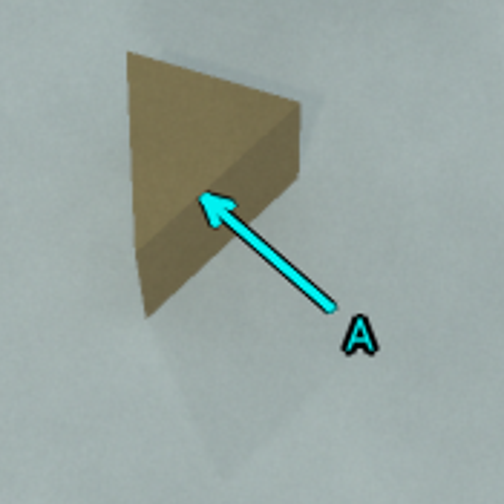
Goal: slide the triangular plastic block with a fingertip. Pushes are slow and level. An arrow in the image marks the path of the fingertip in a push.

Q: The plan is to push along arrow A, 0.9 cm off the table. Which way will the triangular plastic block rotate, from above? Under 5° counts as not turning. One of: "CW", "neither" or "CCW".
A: neither
